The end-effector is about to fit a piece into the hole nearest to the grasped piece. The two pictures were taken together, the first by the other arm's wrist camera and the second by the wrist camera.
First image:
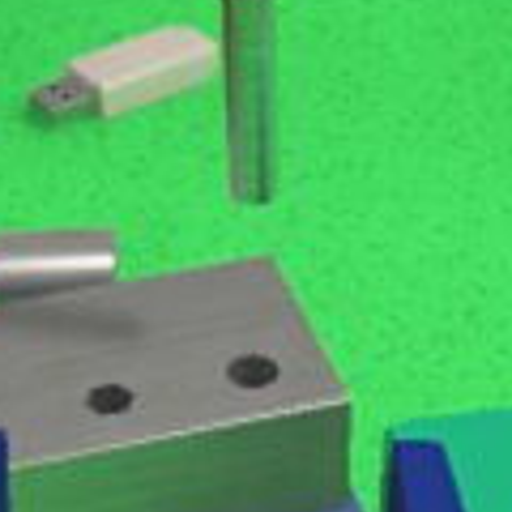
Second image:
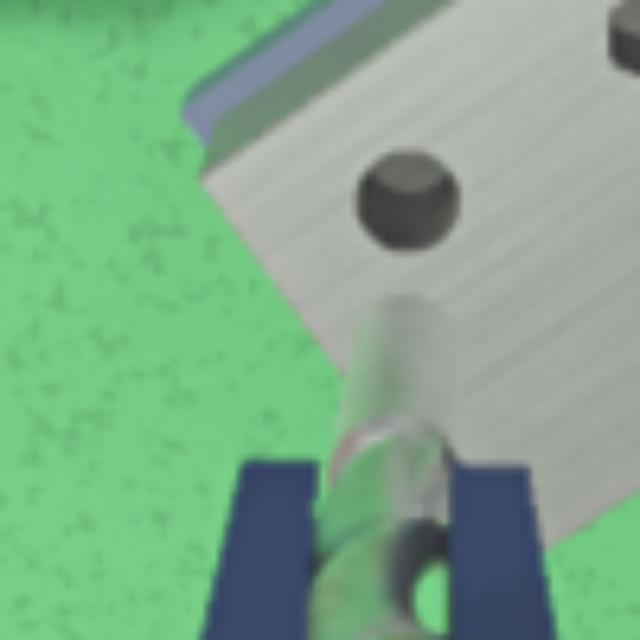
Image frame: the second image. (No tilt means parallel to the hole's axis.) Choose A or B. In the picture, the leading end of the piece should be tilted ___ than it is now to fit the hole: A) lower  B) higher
B
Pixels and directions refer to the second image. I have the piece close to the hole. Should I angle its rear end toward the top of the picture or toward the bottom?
Bottom
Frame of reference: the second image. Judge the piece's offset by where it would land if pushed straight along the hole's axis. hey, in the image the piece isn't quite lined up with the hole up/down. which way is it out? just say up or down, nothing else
down
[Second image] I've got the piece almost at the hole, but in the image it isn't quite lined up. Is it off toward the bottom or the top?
bottom
